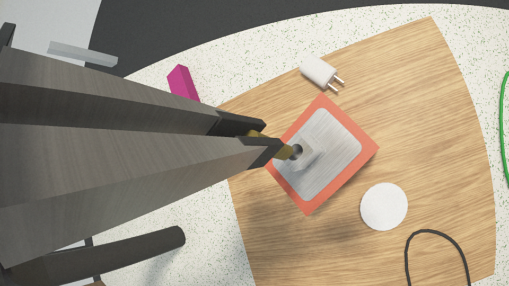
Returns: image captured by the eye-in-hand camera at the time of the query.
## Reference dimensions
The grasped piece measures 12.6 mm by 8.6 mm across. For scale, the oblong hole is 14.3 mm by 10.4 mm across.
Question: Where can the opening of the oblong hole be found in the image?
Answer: (294, 152)

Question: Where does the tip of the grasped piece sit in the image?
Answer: (286, 152)

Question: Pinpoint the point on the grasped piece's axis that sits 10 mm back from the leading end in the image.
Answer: (280, 151)

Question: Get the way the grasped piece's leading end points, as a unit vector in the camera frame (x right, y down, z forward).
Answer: [0.49, 0.16, 0.86]

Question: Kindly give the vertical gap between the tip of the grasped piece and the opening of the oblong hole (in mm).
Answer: 8.8

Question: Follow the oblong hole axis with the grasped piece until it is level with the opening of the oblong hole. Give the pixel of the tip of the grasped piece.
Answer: (290, 152)

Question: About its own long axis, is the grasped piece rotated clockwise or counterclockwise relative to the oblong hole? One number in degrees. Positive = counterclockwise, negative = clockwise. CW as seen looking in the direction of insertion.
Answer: -1

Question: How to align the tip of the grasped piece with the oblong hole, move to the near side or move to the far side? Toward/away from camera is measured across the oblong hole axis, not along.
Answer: near side

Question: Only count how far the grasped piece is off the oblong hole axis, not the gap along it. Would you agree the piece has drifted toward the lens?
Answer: No
